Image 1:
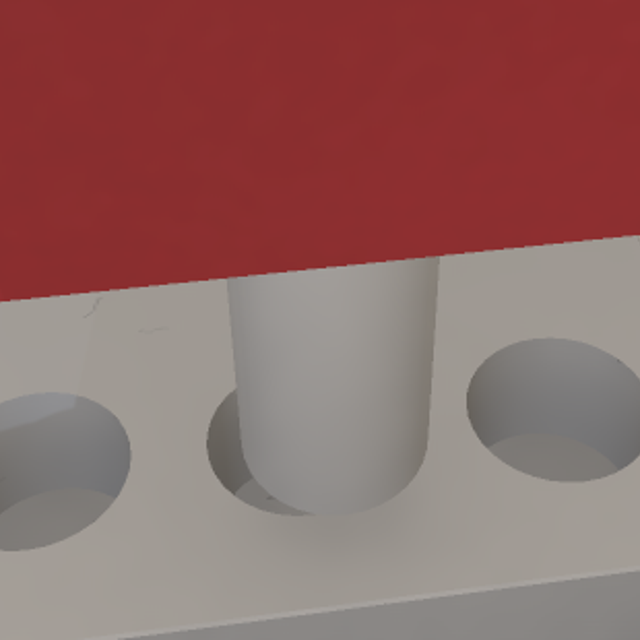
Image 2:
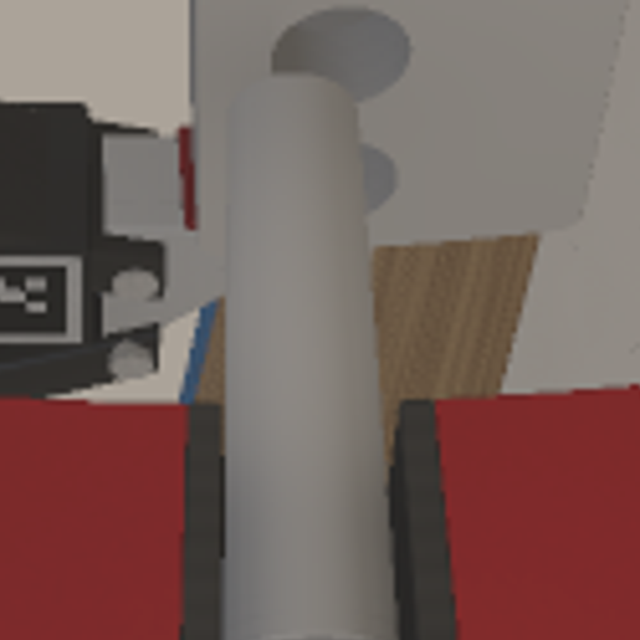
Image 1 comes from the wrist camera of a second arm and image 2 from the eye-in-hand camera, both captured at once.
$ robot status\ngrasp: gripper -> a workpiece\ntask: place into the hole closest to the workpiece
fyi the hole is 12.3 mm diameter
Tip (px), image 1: [334, 433]
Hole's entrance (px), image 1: [302, 435]
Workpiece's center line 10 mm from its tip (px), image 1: [333, 321]
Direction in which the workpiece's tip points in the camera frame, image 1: [-0.01, 0.76, 0.65]
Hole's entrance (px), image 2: [340, 58]
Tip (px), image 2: [293, 118]
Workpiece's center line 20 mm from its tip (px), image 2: [299, 303]
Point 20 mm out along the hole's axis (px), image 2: [369, 232]
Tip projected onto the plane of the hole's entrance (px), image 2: [287, 73]
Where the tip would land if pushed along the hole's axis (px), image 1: [336, 491]
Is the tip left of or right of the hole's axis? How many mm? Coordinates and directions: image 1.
Right, 2.0 mm
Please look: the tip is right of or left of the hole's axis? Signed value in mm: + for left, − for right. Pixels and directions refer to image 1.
-2.0
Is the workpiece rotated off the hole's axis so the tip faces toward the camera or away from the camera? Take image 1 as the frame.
Away
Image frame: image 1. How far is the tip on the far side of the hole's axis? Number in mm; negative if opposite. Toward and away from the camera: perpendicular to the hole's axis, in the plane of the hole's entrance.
-4.4
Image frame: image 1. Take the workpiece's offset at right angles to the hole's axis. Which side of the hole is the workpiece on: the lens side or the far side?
the lens side
